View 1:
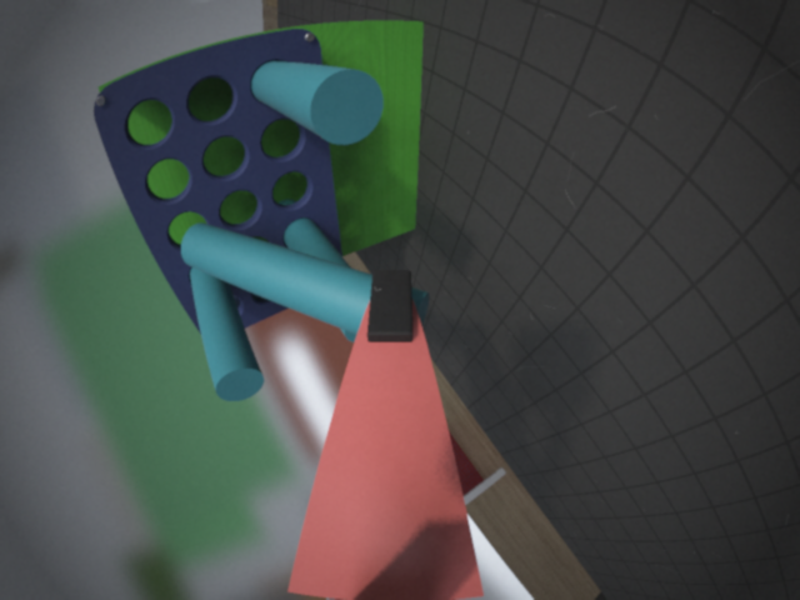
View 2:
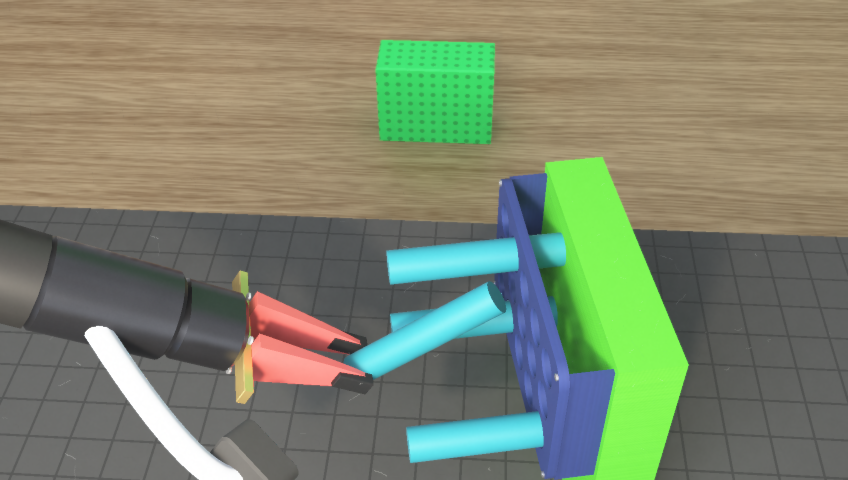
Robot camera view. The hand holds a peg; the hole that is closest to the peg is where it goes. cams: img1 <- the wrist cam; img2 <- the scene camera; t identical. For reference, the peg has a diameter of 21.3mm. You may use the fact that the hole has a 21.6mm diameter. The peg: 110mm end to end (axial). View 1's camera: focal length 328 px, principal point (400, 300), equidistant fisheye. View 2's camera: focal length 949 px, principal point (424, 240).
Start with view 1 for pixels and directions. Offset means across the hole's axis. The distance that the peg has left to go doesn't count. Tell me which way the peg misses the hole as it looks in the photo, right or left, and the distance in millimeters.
Right, 4.1 millimeters

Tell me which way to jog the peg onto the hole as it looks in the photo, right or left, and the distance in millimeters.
Left, 4.1 millimeters

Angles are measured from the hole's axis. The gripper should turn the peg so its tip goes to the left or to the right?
So the tip goes to the right.

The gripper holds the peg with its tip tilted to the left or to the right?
The tip is tilted to the left.

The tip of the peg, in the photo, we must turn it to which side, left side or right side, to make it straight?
right
